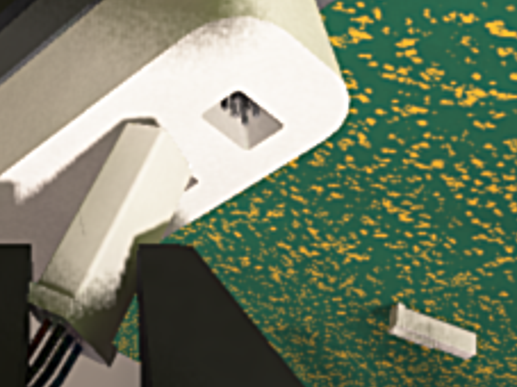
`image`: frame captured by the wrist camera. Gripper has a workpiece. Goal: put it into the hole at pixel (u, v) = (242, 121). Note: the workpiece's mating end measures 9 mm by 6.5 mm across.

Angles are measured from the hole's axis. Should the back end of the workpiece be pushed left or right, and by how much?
Right, 28°
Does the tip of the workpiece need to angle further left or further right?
Further left
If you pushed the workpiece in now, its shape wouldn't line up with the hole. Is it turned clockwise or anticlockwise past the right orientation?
It's turned clockwise past it.
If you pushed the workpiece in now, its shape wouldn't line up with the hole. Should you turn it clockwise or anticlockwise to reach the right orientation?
Turn it anticlockwise.
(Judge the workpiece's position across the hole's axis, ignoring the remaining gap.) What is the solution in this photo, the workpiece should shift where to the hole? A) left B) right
B
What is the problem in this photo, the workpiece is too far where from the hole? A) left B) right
A
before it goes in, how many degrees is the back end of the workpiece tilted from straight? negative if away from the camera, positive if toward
-12°
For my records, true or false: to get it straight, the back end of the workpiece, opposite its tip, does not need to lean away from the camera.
True
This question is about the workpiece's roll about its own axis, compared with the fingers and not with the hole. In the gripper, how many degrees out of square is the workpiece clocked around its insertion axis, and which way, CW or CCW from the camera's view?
33° CCW
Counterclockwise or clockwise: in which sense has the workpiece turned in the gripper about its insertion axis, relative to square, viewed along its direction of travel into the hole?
Counterclockwise
